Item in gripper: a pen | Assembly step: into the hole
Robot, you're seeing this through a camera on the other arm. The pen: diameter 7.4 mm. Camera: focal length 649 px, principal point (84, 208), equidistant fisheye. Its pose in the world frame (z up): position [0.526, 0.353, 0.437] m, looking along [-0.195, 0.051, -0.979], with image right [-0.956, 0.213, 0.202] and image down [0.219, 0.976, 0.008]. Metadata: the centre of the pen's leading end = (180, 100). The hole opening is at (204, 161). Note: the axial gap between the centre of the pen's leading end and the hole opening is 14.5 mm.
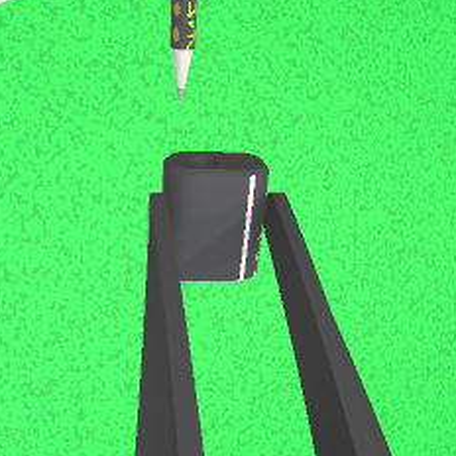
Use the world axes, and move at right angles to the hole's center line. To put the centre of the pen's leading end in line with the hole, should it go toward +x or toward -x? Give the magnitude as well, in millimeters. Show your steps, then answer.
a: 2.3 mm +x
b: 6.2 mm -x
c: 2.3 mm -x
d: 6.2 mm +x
Move to the right ≈ 8.1 mm, along [-0.90, 0.27, 0.35]
Move further from the camera ≈ -11.6 mm, along [-0.43, -0.31, -0.85]
x: 8.1 × -0.9 + -11.6 × -0.43 = -2.3 mm
Answer: c
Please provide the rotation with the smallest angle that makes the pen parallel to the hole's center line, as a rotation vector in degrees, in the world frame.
[5, -1, -1]
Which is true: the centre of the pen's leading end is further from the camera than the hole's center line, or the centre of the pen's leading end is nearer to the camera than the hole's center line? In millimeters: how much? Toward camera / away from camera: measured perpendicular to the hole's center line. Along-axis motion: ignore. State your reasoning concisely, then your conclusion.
Leading end at (180, 100), hole at (204, 161)
Gap along the axis ≈ 14.5 mm
Pushed straight in, it lands at (177, 146)
Its miss has a component of 12.6 px further from the camera
Scale that way ≈ 1.09 px/mm
Offset = 12.6 / 1.09 = 11.6 mm
Answer: Further, 11.6 mm
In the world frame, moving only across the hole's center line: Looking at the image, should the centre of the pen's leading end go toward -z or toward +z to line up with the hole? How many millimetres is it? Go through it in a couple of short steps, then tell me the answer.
Move to the right ≈ 8.1 mm, along [-0.90, 0.27, 0.35]
Move further from the camera ≈ -11.6 mm, along [-0.43, -0.31, -0.85]
z: 8.1 × 0.35 + -11.6 × -0.85 = 12.7 mm
Answer: +z, 12.7 mm
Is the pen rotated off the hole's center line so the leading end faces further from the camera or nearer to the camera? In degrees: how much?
Further, 5 degrees
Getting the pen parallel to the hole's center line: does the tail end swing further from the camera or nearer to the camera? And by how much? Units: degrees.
Further, 5 degrees
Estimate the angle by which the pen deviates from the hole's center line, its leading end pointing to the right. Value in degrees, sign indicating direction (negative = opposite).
0
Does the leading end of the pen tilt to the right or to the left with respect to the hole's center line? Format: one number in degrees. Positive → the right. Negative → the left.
0
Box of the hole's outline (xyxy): [190, 156, 218, 165]
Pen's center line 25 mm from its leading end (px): (183, 18)
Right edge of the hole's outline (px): (218, 162)
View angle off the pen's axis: 71 degrees
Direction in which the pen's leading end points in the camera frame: [0.01, 0.88, 0.48]
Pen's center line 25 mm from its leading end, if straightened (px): (183, 17)
